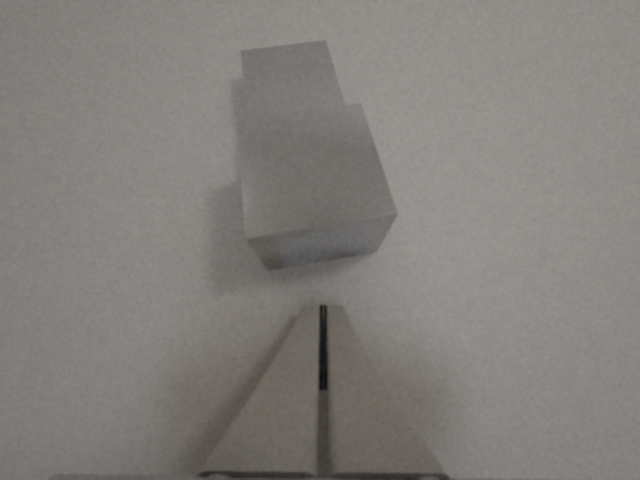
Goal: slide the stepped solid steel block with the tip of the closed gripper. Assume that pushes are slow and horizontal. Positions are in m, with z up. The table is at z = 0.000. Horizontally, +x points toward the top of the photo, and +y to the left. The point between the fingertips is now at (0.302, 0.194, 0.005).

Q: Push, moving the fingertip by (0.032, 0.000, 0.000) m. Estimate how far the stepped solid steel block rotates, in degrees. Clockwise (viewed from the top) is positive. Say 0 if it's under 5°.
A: 0

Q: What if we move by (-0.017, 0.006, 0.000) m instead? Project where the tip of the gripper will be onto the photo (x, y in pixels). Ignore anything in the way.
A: (307, 360)
